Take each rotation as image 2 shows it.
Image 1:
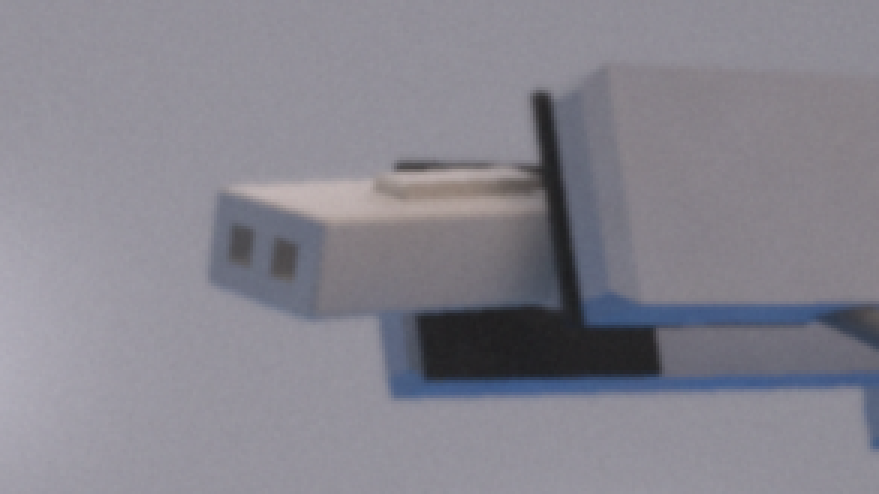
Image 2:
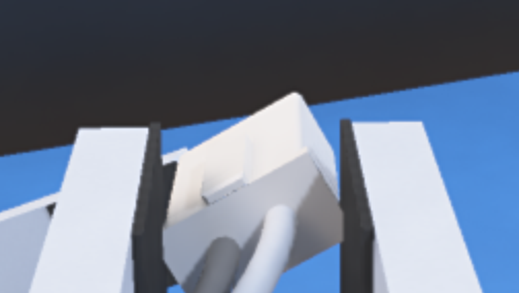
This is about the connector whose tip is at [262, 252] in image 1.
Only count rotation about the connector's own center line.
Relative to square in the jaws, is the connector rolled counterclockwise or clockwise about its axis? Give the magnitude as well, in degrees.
29° counterclockwise
